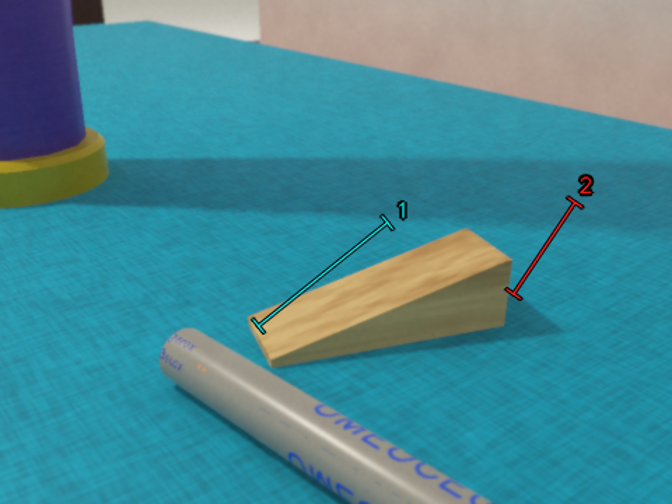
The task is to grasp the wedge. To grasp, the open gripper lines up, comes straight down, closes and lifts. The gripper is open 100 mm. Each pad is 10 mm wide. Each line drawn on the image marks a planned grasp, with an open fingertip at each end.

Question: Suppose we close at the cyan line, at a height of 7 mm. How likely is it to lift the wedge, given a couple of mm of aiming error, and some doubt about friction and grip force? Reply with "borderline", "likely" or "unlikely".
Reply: unlikely
